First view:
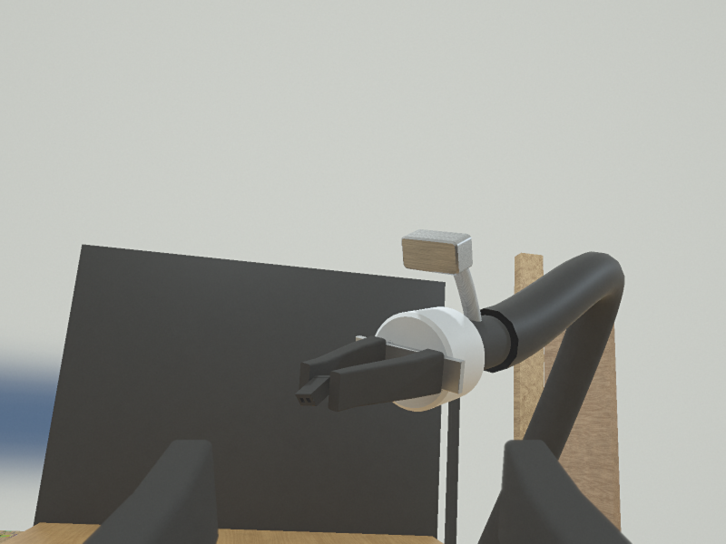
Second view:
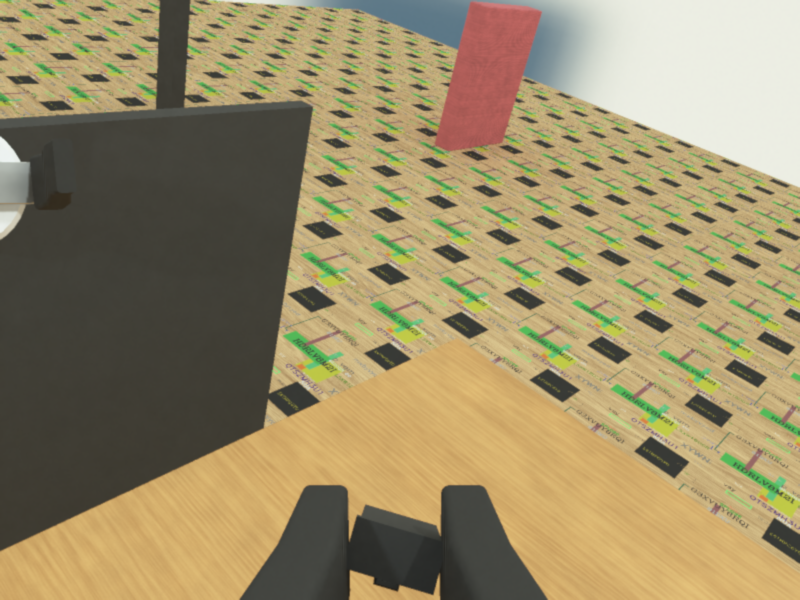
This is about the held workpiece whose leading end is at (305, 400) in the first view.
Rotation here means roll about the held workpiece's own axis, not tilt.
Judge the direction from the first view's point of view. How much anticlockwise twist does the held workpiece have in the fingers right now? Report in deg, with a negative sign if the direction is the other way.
+16
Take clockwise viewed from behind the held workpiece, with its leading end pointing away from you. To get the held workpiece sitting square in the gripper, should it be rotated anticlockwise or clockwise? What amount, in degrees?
16 deg anticlockwise
